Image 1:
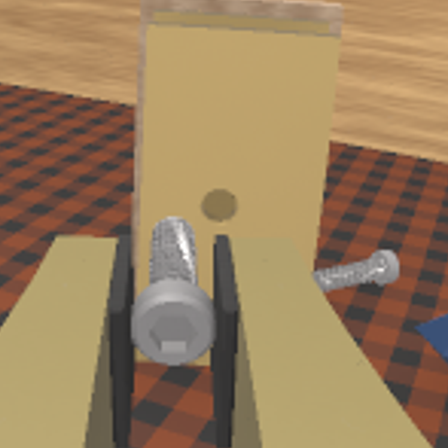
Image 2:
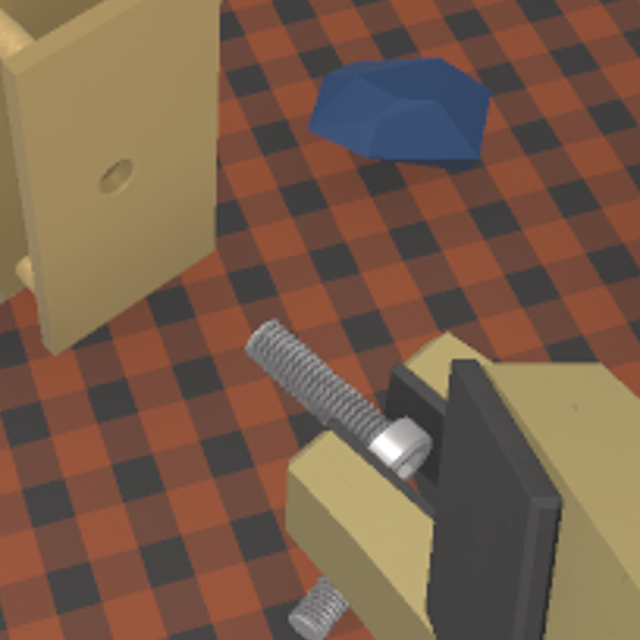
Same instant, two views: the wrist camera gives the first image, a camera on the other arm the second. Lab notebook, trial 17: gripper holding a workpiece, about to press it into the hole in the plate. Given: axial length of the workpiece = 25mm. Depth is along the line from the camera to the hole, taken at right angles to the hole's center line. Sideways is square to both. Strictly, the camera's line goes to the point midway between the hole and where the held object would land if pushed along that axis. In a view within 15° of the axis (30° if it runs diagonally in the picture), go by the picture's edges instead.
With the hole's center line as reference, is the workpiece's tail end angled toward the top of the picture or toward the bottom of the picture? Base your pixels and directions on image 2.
Up
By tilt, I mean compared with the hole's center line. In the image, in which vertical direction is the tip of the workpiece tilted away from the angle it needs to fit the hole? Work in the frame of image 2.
Down
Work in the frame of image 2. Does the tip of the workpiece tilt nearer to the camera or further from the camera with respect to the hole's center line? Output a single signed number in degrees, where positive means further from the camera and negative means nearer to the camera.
-1
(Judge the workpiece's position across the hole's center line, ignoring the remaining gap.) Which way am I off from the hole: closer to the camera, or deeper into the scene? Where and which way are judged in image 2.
Closer to the camera.
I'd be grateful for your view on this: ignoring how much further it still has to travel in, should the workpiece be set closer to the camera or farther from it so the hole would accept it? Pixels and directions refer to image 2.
farther
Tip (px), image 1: [173, 235]
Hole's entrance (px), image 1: [219, 206]
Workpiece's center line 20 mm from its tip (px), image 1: [173, 311]
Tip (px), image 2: [261, 336]
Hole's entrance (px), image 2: [117, 178]
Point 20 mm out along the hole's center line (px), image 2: [203, 263]
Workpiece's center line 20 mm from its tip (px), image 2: [377, 441]
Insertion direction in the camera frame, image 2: [-0.58, -0.63, 0.52]
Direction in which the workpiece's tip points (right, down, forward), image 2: [-0.63, -0.60, 0.50]
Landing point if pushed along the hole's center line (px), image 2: [74, 149]
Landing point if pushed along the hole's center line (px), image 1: [185, 142]
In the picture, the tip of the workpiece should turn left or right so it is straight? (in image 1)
right
